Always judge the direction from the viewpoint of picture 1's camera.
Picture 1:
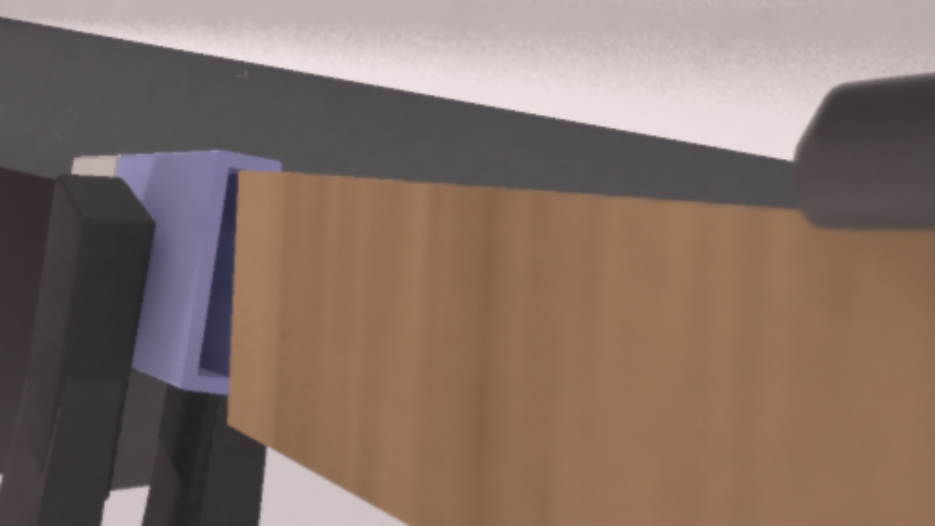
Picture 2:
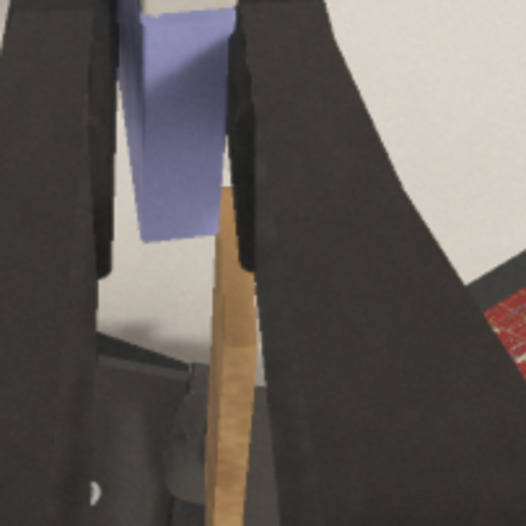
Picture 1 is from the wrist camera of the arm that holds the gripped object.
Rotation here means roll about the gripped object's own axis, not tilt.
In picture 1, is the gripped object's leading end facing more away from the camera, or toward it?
Away
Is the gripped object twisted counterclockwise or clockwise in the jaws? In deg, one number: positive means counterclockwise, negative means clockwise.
-9
